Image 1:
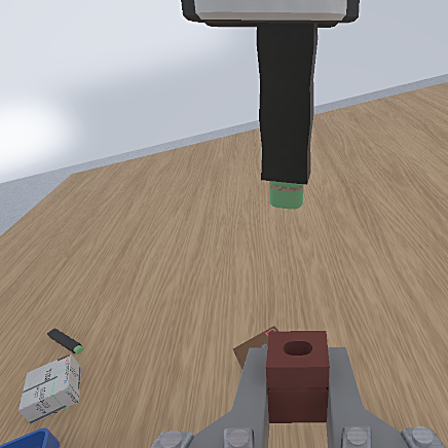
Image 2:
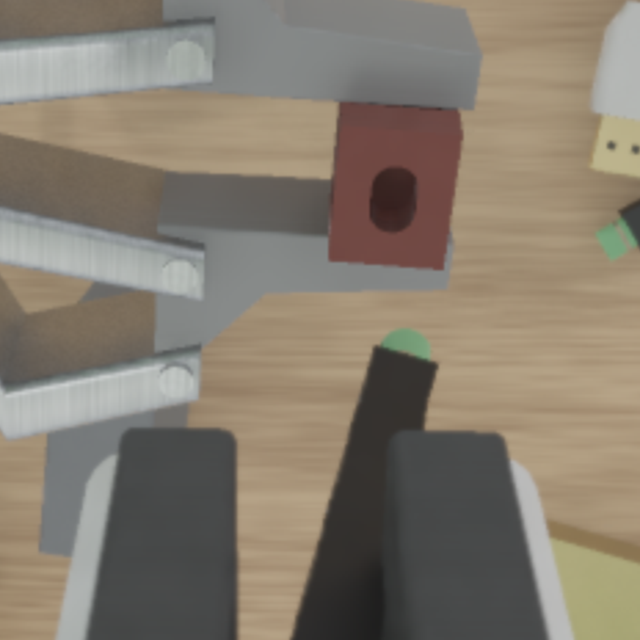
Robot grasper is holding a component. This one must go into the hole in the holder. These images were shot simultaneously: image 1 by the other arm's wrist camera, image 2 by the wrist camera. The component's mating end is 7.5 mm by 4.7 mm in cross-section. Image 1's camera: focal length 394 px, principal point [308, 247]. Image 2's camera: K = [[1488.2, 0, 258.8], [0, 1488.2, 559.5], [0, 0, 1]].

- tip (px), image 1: [286, 203]
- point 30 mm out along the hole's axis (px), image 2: [399, 318]
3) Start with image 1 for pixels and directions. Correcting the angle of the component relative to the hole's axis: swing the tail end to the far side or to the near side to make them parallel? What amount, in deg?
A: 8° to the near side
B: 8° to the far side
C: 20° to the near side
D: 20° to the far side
B
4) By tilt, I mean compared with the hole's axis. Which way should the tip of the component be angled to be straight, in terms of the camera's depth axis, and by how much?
Toward the camera, 8°
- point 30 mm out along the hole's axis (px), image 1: [297, 254]
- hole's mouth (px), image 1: [297, 348]
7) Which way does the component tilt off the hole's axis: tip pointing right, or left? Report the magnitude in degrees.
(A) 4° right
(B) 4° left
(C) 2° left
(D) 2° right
C
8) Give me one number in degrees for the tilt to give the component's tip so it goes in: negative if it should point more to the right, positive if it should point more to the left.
-2°
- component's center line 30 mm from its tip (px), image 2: [353, 555]
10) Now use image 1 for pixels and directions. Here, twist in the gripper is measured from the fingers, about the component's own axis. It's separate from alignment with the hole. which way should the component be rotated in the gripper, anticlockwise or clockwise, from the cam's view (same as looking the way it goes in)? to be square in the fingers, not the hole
anticlockwise
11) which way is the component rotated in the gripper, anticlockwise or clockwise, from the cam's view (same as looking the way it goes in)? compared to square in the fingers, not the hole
clockwise
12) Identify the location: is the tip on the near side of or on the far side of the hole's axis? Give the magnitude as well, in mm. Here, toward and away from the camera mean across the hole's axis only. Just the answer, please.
near side, 0.3 mm
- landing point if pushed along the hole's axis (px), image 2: [393, 179]
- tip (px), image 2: [401, 361]
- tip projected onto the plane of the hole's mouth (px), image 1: [288, 349]
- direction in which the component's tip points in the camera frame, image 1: [-0.04, 0.79, 0.61]
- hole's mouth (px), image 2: [393, 200]
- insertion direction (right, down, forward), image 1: [-0.01, 0.87, 0.49]
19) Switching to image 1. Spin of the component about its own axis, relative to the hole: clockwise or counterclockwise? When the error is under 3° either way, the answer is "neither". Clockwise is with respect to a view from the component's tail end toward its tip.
clockwise
